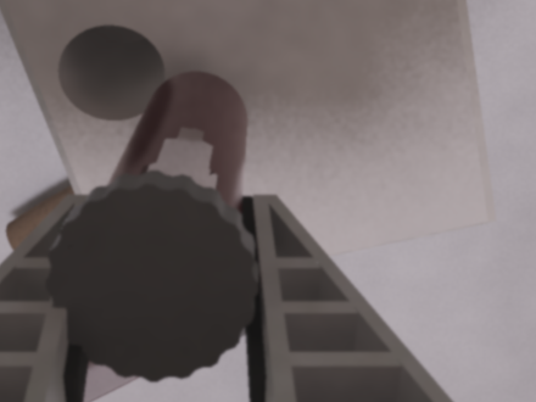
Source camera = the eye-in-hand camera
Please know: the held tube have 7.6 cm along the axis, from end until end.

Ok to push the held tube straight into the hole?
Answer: Not yet. Swing the held tube's tail end 5° right and 16° to the far side, pivoting on its tip. Shift the held tube 0.0158 m left and 0.0050 m to the near side. Then guide it straight in.
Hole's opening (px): x=111, y=74
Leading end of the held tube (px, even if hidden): x=196, y=120
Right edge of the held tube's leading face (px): x=242, y=125
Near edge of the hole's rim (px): x=114, y=25
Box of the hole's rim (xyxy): [58, 25, 165, 120]
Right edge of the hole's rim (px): x=165, y=78
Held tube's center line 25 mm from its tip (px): x=186, y=158
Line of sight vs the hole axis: 28°
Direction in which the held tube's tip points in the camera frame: [0.06, -0.29, 0.96]
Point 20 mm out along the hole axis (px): x=102, y=130
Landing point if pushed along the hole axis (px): x=196, y=106
